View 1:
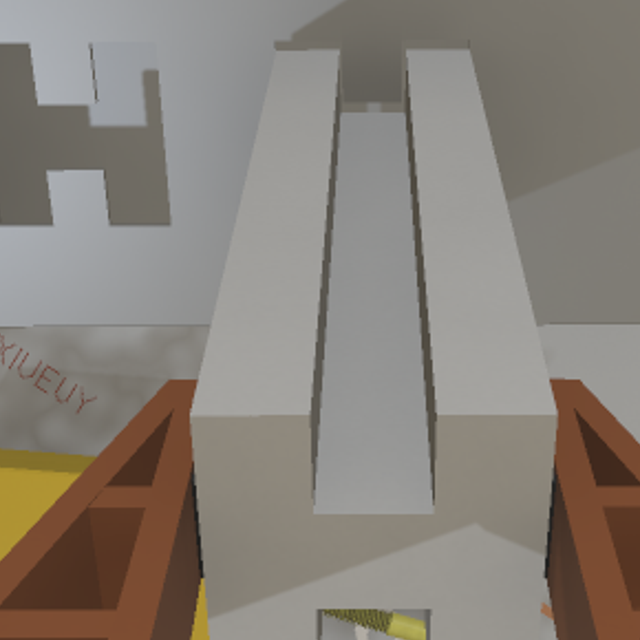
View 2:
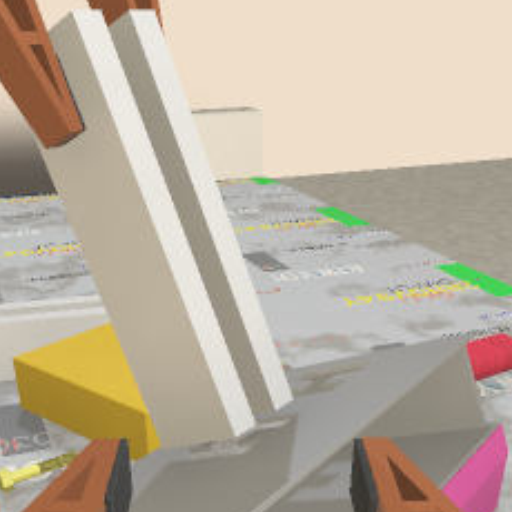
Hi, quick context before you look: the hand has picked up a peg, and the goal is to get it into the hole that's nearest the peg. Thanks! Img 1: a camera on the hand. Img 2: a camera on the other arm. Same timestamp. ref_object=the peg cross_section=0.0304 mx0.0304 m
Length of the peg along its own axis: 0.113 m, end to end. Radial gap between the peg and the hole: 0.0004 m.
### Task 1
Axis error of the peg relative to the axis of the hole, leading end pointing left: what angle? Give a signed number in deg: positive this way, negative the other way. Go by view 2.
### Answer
-1

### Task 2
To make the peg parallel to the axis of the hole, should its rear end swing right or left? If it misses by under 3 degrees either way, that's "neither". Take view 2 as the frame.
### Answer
neither

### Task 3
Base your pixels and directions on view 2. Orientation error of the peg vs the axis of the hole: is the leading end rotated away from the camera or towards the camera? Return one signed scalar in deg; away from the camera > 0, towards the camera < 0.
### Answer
-1

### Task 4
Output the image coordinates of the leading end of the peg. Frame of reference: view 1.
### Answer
[372, 143]

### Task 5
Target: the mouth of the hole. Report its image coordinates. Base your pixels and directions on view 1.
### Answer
[372, 135]

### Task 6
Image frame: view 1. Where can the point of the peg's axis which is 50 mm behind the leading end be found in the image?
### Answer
[373, 269]

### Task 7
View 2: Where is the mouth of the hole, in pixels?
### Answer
[233, 437]

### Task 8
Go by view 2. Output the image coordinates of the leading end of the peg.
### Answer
[228, 424]

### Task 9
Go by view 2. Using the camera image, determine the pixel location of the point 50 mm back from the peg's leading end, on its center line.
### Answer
[167, 267]

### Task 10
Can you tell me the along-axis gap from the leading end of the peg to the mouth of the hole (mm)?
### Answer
4.4 mm

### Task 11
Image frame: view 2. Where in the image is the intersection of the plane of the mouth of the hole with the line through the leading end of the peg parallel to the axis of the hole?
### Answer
[233, 437]

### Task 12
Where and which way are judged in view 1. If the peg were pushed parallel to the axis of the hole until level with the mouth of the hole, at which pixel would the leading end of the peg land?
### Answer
[372, 135]

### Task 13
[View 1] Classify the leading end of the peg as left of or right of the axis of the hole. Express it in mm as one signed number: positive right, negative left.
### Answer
0.1
